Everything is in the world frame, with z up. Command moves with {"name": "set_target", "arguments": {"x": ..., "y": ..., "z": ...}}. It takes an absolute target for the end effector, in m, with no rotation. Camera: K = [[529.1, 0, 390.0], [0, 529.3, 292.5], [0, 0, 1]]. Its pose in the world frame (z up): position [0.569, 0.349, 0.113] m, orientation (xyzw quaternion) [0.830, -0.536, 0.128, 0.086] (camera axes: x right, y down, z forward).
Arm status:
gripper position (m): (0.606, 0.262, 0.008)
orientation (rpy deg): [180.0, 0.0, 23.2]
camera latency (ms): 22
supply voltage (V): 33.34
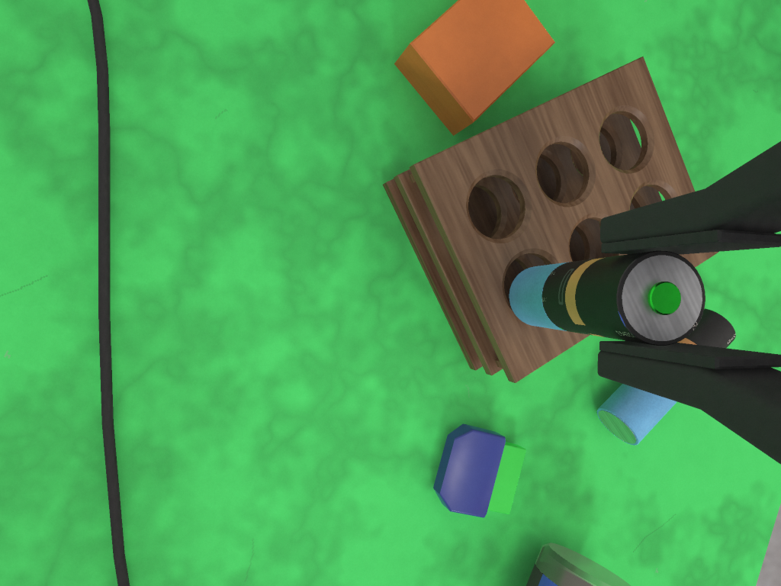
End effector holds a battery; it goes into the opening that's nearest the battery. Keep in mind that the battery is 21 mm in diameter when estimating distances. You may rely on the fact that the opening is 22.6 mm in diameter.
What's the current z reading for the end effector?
0.008 m
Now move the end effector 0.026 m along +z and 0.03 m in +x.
{"name": "set_target", "arguments": {"x": 0.636, "y": 0.262, "z": 0.034}}
